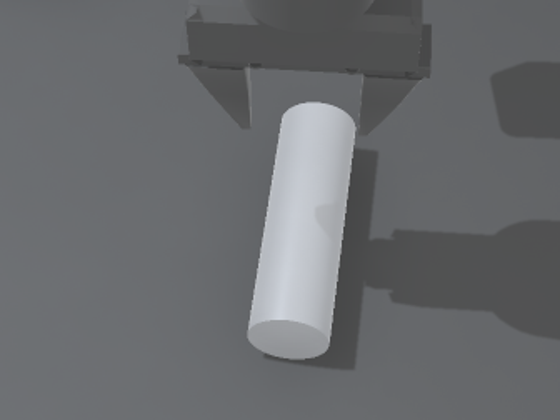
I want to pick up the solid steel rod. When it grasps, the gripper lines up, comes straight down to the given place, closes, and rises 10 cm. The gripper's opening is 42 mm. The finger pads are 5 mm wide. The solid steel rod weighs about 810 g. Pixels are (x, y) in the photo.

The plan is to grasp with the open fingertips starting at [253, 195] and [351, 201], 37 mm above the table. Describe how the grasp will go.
The fingers miss it, and close on air.
